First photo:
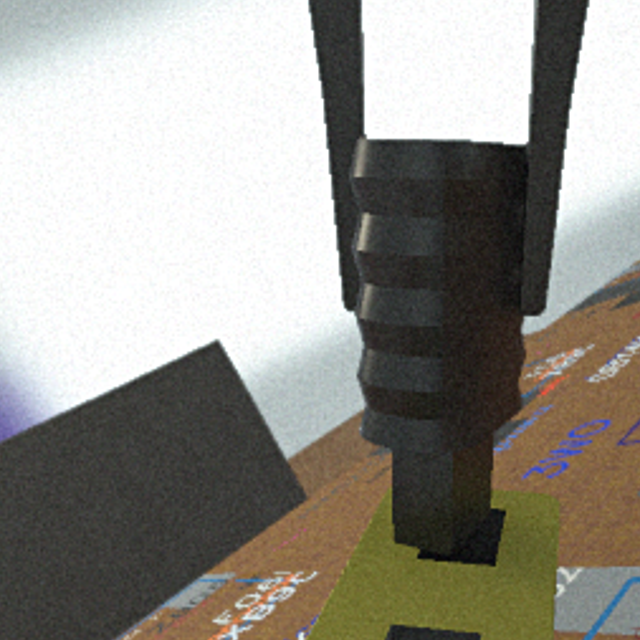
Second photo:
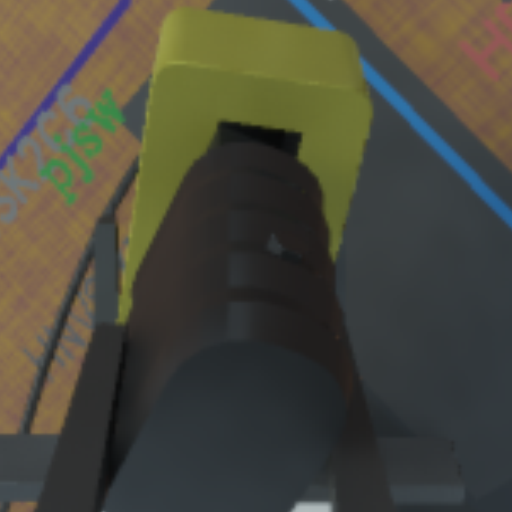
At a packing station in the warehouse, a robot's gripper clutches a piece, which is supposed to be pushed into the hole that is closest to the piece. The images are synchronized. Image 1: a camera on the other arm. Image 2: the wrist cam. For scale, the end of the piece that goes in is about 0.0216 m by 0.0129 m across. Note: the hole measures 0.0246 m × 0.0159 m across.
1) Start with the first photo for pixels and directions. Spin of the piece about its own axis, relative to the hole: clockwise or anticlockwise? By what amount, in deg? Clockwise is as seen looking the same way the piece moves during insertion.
Clockwise, 15°
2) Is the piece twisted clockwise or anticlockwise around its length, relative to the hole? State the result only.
Clockwise
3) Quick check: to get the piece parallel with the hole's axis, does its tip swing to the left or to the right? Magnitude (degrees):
0°
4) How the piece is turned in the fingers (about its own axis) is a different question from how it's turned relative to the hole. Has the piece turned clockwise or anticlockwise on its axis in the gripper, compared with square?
Clockwise
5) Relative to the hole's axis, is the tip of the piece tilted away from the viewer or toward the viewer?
Toward
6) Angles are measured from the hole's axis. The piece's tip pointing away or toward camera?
toward
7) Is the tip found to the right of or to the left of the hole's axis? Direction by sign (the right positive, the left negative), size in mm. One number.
-4.3
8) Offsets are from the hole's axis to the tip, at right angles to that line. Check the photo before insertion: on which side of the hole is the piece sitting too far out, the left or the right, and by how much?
The left, 4.3 mm
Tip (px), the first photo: (443,529)
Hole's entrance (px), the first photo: (464,532)
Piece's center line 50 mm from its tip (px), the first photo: (447,286)
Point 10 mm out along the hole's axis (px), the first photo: (465,490)
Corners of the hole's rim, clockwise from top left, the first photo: (437,503), (506,509), (495,566), (416,559)
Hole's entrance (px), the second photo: (249,182)
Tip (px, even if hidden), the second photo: (227,182)
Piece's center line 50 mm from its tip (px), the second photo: (223,345)
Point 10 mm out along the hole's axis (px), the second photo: (249,210)
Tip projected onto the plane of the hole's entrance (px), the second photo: (227,180)
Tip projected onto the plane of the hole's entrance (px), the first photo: (443,531)
